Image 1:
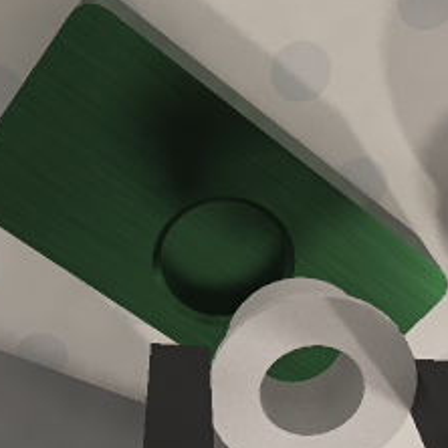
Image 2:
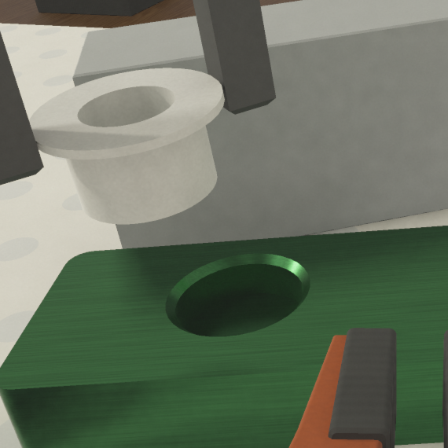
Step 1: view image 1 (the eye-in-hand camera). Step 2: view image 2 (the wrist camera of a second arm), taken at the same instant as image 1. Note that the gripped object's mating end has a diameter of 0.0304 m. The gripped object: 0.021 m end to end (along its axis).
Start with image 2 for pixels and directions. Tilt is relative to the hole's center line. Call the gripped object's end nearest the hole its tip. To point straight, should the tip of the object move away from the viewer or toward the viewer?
toward
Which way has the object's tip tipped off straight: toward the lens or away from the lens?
Away from the lens, by 2°.
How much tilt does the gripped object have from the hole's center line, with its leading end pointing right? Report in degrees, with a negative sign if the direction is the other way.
1
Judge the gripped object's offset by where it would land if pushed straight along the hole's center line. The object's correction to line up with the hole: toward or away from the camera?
Away
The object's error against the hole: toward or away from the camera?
Toward
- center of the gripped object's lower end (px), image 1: (295, 341)
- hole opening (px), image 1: (223, 264)
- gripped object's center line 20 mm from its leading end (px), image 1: (311, 390)
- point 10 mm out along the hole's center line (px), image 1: (225, 281)
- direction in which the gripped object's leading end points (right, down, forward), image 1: [-0.04, -0.43, 0.90]
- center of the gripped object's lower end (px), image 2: (150, 188)
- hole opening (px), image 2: (238, 292)
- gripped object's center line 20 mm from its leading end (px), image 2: (127, 107)
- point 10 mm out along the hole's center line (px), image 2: (230, 258)
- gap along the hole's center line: 34 mm
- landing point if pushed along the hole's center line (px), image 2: (182, 310)
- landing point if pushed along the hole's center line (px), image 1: (278, 273)
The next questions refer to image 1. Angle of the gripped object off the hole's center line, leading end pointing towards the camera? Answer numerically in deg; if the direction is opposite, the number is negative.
-1
